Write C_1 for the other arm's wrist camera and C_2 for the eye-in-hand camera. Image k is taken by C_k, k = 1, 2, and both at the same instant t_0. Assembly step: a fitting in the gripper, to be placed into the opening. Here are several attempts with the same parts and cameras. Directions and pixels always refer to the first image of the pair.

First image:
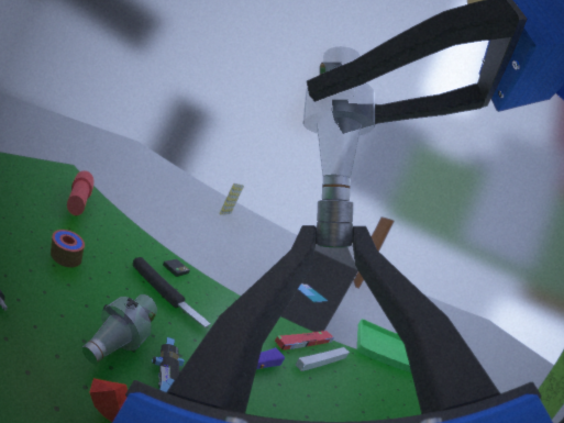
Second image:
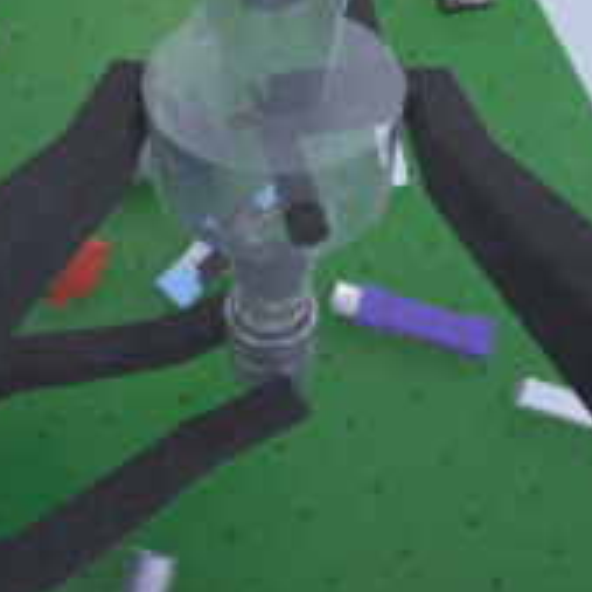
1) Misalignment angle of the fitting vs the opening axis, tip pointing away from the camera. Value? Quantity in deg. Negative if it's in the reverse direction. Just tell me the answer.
0
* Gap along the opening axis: 1 mm

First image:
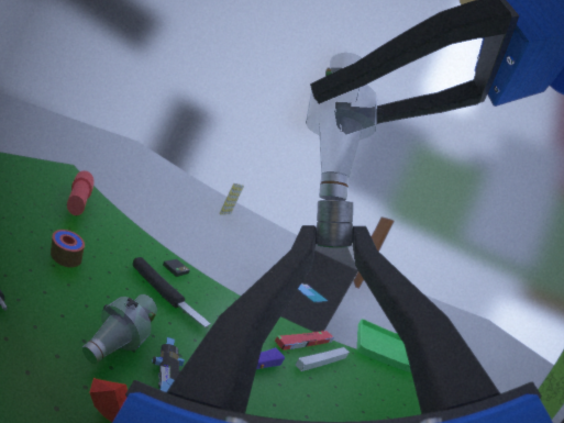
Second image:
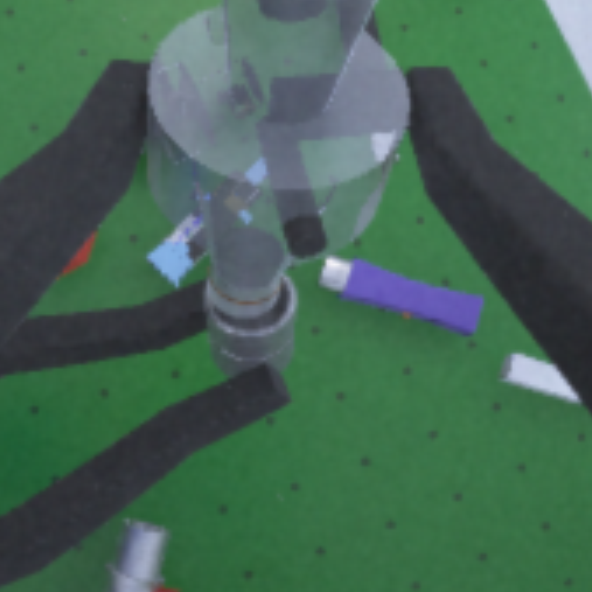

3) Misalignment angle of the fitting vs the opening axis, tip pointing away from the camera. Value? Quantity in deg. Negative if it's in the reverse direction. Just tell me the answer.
-6
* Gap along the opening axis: 1 mm
